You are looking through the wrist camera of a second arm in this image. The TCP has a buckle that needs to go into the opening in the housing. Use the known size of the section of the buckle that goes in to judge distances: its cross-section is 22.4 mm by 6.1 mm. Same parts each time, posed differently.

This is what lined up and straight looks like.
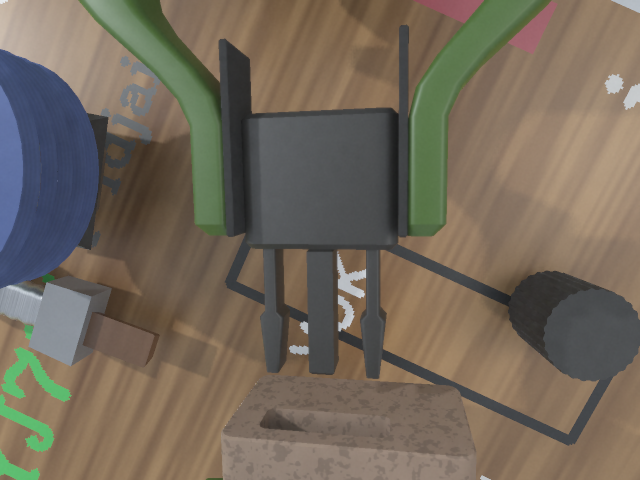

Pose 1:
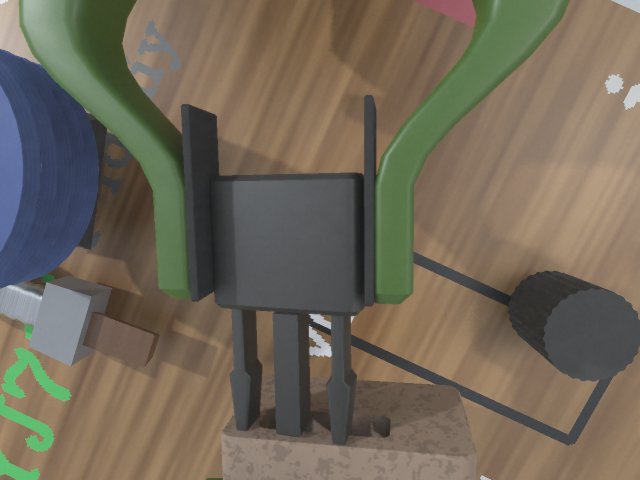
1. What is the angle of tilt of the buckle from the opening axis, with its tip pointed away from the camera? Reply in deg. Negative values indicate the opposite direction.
0
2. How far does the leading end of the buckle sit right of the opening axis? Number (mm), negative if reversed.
-6
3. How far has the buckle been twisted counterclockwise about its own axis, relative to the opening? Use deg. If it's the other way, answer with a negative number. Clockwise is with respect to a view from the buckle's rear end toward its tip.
-6
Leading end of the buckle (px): (294, 428)

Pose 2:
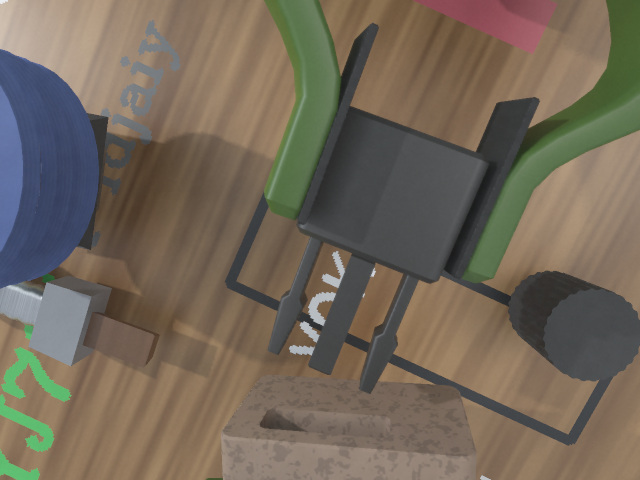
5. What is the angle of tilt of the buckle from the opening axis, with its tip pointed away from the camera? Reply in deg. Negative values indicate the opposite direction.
3
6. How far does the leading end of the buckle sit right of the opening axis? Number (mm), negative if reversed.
-1
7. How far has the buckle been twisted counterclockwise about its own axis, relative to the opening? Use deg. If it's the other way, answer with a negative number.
2
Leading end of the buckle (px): (320, 365)

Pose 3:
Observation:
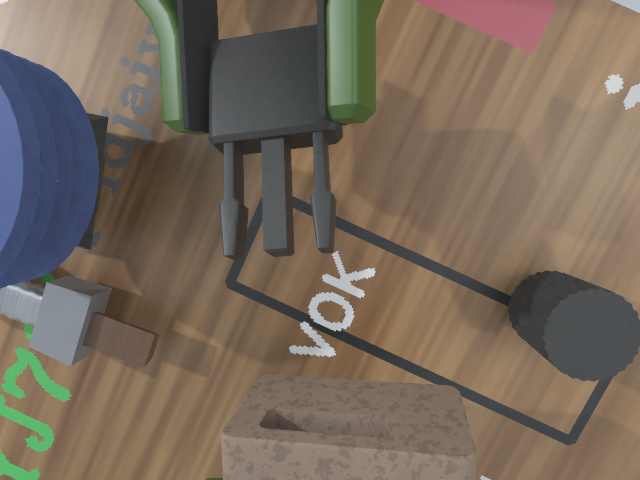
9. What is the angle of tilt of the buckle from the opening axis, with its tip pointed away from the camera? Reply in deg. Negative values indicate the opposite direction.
-19
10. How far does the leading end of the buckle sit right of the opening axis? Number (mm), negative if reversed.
-8
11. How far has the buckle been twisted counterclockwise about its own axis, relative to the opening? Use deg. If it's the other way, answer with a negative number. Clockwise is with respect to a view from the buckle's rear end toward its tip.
1
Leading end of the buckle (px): (279, 254)

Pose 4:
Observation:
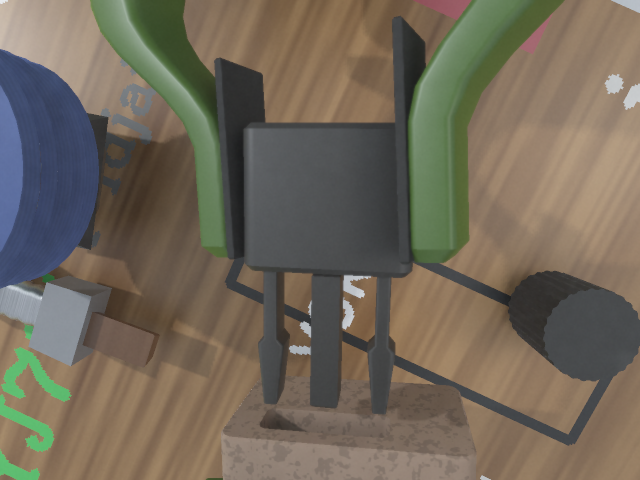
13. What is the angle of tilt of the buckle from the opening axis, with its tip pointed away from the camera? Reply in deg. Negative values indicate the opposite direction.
1
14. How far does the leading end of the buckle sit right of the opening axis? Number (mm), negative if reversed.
0
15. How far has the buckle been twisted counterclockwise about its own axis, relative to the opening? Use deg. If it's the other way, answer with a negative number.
2
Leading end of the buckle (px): (325, 399)

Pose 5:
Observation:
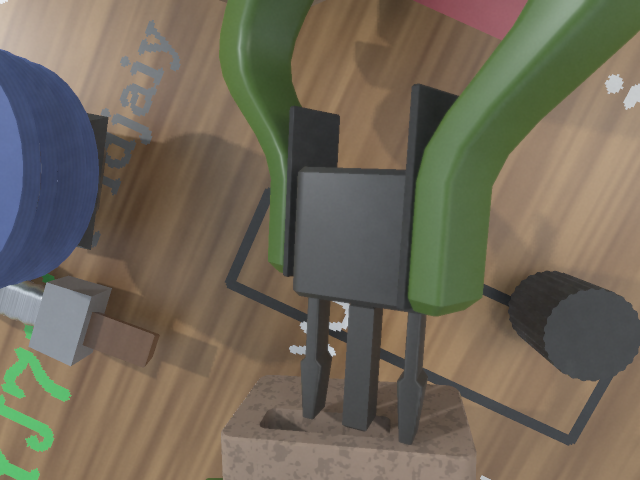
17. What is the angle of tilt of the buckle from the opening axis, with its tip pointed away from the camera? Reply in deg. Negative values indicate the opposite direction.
-1
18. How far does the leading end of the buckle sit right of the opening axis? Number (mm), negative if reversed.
6
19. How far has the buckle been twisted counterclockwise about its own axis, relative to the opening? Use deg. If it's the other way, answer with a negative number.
-13
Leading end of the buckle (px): (359, 422)

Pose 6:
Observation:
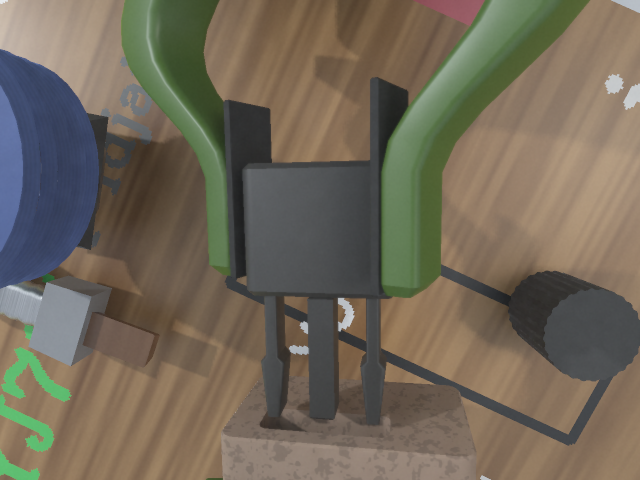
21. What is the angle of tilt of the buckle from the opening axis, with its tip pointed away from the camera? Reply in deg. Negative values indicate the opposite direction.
0
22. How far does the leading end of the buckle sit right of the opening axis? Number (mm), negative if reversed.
0
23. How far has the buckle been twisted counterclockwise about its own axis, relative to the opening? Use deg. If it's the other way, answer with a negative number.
0
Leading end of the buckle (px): (324, 412)

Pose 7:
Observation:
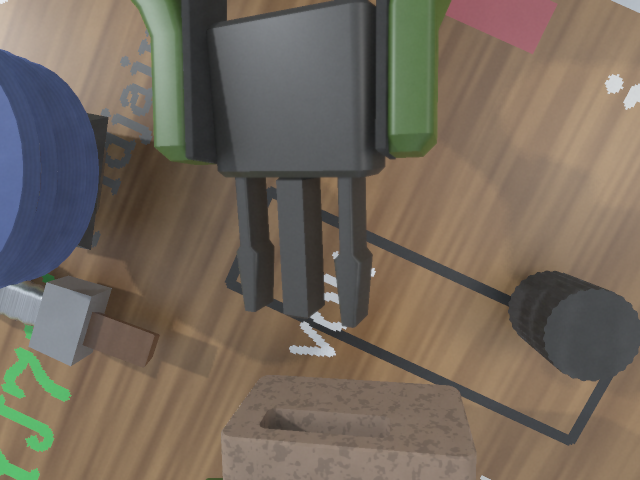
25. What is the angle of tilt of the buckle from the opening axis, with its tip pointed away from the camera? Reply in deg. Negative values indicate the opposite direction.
5
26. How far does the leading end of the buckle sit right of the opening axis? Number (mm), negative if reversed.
-3
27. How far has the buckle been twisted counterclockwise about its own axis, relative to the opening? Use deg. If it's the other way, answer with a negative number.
-16
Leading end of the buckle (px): (304, 312)
